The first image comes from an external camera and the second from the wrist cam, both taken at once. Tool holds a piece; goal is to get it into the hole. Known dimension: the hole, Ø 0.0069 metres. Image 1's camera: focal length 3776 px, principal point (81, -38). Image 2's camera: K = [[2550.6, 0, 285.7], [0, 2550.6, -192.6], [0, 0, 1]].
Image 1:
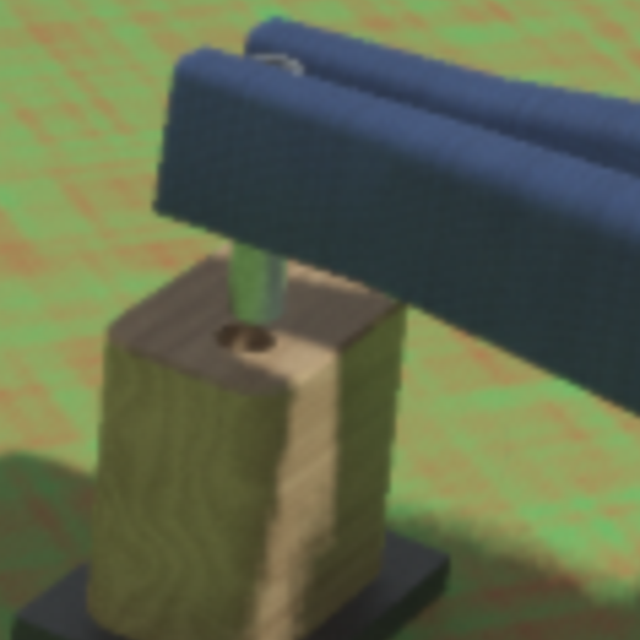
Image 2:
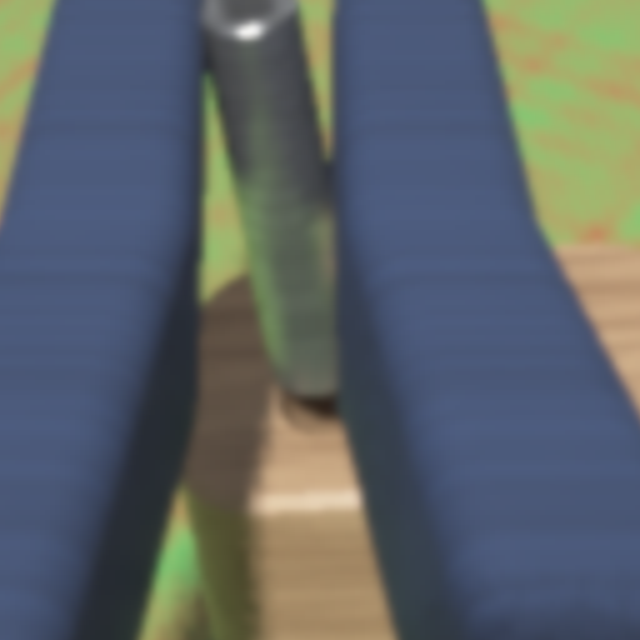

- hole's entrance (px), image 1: (246, 338)
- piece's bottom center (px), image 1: (255, 308)
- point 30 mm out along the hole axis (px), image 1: (266, 102)
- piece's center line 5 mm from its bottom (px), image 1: (258, 269)
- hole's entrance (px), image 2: (328, 397)
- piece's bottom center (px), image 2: (318, 361)
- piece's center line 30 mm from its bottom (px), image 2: (247, 7)
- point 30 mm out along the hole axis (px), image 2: (265, 52)
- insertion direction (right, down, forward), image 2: [0.14, 0.85, 0.50]
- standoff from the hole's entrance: 4.3 mm
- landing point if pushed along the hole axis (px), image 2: (326, 407)
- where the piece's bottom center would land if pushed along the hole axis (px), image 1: (252, 341)
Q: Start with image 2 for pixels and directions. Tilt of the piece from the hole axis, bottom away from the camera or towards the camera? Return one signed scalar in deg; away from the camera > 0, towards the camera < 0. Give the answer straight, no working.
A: 0
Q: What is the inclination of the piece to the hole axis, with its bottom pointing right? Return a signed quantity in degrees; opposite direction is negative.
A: 1
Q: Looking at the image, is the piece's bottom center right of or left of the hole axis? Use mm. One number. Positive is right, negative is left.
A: -0.3
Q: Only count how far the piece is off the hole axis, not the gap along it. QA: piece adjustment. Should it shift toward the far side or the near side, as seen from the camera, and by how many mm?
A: Far side, 0.9 mm
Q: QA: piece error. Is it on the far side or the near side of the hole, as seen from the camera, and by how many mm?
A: Near side, 0.9 mm
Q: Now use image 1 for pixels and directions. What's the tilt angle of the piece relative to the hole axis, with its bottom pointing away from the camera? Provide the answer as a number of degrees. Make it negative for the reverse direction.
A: 0
